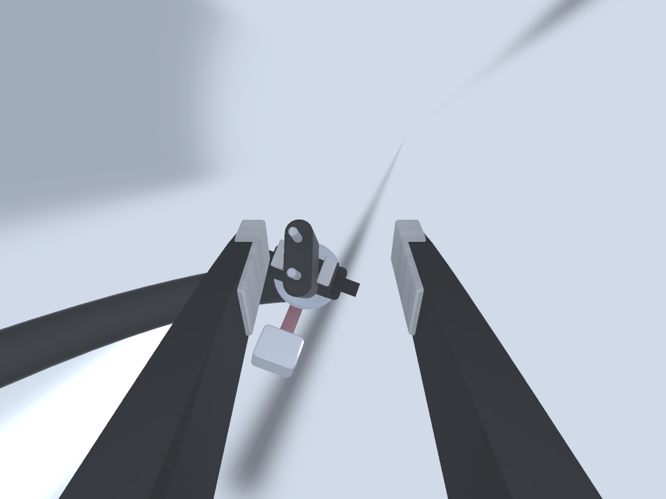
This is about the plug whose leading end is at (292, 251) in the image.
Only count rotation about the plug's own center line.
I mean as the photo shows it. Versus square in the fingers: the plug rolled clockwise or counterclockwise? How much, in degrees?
19 degrees counterclockwise
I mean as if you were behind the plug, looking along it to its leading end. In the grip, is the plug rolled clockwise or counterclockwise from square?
Clockwise
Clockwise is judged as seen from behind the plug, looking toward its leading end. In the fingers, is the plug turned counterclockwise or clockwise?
Clockwise
